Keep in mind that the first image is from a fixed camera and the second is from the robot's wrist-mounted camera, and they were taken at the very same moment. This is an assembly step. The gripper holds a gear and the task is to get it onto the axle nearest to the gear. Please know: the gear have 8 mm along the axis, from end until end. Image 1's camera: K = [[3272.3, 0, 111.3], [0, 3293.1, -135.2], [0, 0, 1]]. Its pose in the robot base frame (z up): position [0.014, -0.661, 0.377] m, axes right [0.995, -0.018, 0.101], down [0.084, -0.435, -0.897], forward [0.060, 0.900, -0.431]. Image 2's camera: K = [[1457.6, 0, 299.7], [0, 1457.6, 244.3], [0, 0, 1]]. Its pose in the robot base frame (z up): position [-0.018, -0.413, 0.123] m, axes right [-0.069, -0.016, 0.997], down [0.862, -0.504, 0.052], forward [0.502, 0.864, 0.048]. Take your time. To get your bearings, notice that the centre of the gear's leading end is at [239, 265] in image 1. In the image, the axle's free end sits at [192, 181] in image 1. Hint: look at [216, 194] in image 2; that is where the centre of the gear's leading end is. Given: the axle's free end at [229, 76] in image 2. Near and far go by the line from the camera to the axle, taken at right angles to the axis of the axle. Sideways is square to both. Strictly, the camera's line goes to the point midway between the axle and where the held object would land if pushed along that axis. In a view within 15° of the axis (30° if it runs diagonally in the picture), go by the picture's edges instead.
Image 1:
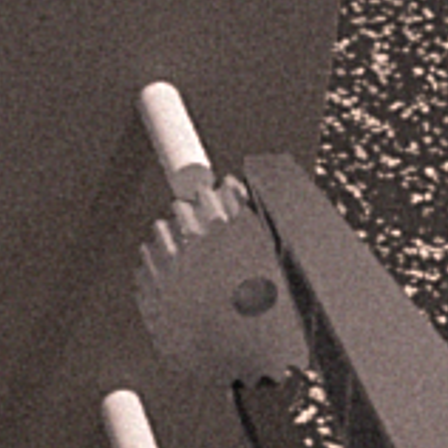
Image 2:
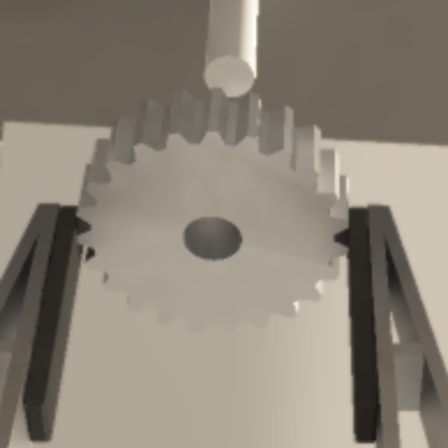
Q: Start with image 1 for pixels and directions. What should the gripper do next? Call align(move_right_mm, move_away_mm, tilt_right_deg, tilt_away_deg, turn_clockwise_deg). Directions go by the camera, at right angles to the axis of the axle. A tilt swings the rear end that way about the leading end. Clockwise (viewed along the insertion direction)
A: align(-1.4, -1.5, -1, -2, 0)
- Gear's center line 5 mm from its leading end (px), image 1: [248, 285]
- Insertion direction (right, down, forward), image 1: [-0.21, -0.44, 0.87]
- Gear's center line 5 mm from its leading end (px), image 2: [214, 221]
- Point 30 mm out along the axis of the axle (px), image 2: [220, 224]
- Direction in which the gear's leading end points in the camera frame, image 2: [0.02, -0.68, 0.73]
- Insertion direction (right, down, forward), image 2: [0.00, -0.66, 0.75]
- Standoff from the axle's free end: 22.2 mm
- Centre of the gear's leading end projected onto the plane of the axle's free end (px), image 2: [223, 88]
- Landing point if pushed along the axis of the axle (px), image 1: [204, 185]
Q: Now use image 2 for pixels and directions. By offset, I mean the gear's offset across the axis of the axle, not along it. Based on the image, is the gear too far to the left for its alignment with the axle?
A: Yes
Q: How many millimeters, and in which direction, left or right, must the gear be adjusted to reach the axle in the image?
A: 0.7 mm, right
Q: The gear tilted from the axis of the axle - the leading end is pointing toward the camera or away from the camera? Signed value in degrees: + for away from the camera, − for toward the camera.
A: -1.5
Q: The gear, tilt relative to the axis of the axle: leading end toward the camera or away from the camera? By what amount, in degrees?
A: Toward, 1.5°
